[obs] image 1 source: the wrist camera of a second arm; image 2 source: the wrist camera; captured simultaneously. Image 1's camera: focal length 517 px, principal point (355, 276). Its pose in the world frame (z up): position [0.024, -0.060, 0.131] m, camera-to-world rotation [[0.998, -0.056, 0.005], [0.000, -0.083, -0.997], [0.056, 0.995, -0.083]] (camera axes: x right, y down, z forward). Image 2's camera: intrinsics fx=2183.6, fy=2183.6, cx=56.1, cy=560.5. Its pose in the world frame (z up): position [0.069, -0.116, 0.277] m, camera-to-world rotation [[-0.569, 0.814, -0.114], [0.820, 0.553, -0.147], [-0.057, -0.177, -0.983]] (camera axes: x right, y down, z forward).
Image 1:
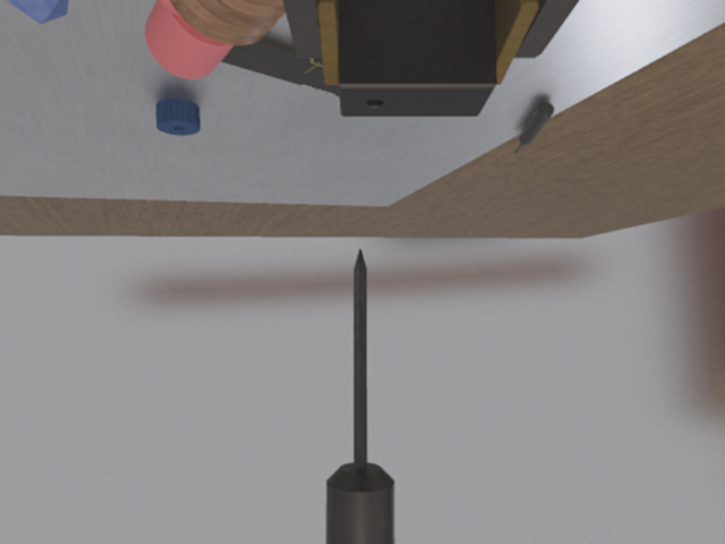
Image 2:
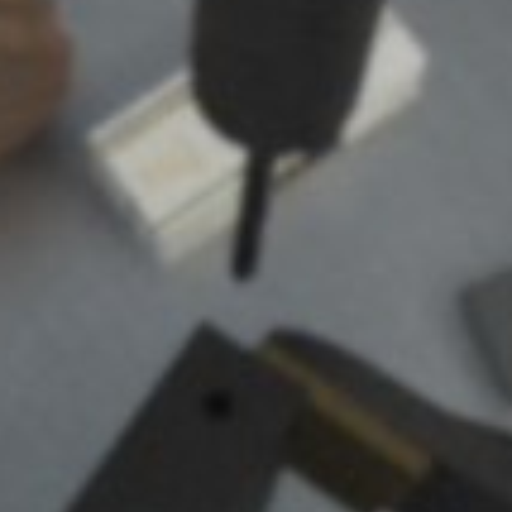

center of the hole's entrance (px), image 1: (374, 103)
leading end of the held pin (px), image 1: (360, 248)
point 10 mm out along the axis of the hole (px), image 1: (375, 165)
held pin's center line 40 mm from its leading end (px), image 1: (360, 513)
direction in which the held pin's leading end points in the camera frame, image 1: [0.00, -1.00, 0.08]
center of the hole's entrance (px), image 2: (217, 402)
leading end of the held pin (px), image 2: (240, 282)
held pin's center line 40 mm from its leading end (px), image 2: (281, 38)
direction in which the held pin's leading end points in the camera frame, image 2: [0.02, 0.22, 0.97]
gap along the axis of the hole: 23 mm
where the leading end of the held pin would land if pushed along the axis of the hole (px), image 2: (221, 373)
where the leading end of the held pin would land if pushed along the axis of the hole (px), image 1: (360, 107)

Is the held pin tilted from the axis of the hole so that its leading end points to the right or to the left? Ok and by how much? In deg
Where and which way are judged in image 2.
right, 1°

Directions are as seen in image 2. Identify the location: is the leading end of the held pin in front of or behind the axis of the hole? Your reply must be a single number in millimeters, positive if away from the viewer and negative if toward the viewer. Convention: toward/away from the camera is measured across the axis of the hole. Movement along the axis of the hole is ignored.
3

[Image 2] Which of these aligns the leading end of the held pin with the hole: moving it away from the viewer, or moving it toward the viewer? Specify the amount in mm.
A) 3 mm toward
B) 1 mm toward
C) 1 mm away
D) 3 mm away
A

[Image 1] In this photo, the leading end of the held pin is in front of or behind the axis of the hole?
behind
